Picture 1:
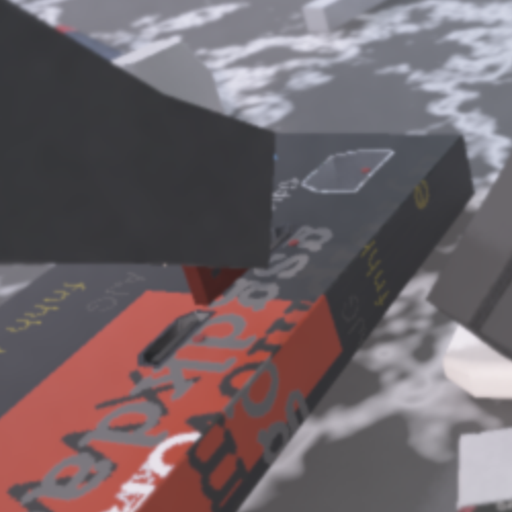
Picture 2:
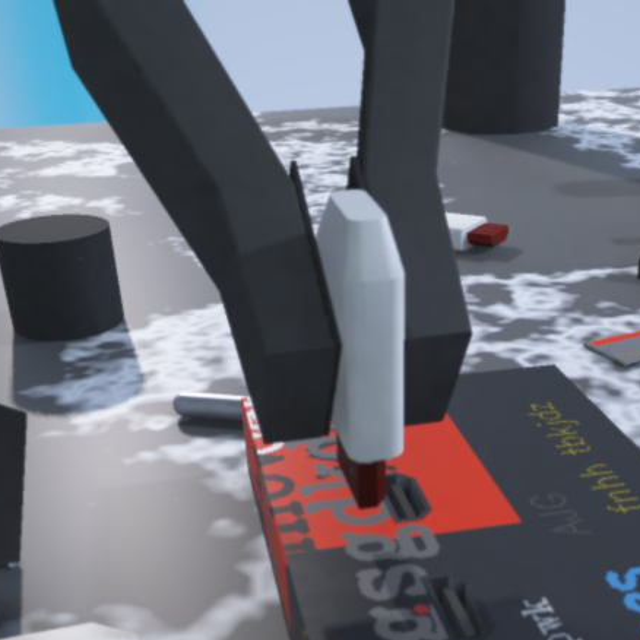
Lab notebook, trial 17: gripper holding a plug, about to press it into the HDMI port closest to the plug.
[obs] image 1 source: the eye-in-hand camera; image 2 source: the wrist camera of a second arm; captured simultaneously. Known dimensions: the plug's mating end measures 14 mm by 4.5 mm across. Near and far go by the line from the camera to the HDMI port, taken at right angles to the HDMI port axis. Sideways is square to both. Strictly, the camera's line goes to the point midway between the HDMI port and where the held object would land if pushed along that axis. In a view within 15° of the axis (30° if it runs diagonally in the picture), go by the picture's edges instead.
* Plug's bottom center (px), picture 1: (222, 284)
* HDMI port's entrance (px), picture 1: (173, 337)
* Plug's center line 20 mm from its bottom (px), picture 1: (186, 175)
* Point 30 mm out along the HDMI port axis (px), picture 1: (104, 179)
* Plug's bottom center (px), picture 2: (362, 483)
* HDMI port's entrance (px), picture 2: (403, 495)
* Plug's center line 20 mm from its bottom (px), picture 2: (360, 356)
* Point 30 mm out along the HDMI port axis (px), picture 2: (401, 308)
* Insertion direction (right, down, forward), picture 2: [0.02, 0.84, 0.53]
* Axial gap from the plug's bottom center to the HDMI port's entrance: 6.7 mm
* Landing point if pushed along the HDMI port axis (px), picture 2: (364, 523)
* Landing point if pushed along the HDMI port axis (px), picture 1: (234, 316)
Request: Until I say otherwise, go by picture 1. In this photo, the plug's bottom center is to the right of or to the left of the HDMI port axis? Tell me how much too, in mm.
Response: 10.3 mm right
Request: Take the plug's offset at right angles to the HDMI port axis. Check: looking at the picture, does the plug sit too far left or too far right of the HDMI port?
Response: Too far right
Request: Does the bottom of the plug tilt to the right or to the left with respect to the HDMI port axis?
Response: Left
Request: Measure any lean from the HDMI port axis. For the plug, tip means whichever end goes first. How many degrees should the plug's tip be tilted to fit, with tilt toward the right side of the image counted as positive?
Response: 2°
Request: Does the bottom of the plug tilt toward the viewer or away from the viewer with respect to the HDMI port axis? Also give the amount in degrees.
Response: 2 degrees toward
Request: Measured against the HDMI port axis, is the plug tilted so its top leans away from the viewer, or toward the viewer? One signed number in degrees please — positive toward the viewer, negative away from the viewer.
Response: -2
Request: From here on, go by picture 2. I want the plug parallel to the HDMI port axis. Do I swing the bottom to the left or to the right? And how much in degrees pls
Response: 1 degree right
